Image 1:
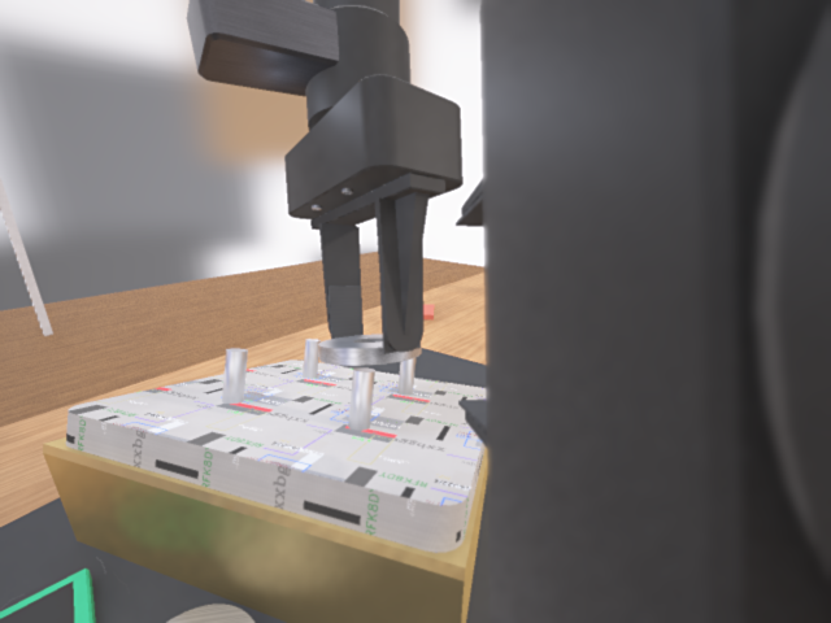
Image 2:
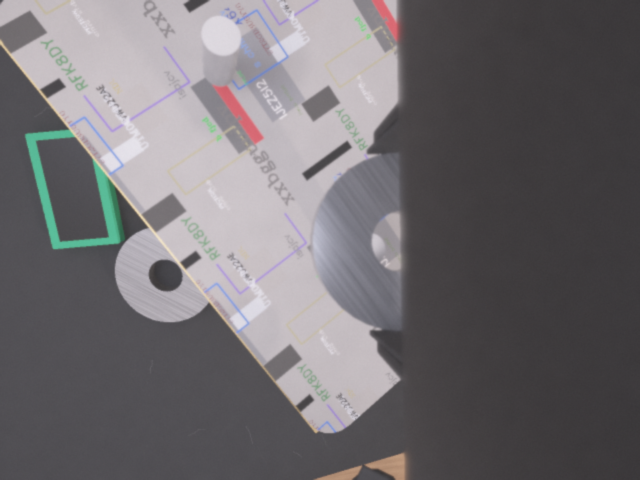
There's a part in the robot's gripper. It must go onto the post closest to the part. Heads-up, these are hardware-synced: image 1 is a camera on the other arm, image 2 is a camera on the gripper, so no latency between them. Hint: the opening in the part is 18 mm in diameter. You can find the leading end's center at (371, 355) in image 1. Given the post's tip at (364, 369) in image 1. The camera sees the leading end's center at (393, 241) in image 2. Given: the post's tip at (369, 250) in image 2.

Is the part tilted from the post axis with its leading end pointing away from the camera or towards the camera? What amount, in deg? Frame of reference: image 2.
away, 8°
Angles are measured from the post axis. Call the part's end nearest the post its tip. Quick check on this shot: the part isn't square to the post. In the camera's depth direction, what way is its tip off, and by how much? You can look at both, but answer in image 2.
Away from the camera, 8°
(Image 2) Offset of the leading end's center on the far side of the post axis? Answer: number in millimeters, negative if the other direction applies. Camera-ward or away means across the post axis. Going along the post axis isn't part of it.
4.6
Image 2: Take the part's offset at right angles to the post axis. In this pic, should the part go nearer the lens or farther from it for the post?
Nearer
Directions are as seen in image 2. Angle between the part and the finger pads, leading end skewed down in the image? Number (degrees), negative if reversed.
0
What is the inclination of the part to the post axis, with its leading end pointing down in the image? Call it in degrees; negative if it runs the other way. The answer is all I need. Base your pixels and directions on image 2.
2
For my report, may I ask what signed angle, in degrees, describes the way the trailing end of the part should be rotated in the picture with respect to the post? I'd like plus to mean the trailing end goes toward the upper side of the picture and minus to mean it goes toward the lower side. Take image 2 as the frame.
-2°
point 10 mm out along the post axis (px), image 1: (366, 350)
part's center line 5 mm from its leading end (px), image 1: (370, 345)
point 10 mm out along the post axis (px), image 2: (381, 252)
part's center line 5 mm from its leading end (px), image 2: (398, 241)
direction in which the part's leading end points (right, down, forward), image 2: [-0.13, 0.01, 0.99]
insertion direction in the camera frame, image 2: [-0.26, -0.05, 0.96]
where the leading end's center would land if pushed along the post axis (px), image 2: (384, 240)
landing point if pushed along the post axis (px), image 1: (370, 368)
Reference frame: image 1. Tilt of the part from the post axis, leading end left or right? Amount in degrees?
right, 8°
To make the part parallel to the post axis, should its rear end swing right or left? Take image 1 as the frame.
right
